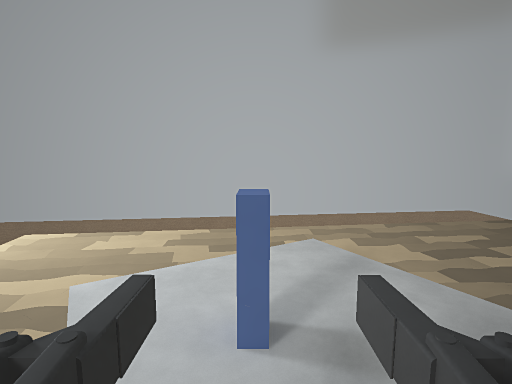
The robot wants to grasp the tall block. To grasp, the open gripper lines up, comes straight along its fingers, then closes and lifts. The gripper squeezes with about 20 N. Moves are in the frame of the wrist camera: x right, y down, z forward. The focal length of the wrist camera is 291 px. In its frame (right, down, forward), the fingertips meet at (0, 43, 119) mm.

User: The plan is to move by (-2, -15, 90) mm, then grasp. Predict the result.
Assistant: The fingers miss it, and close on air.

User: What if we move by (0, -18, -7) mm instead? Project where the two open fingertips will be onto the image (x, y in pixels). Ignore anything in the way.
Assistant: (149, 256) and (362, 256)

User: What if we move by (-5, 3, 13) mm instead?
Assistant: (154, 294) and (336, 294)

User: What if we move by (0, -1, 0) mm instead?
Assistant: (155, 295) and (356, 295)

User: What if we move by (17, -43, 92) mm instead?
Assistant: (222, 192) and (335, 193)
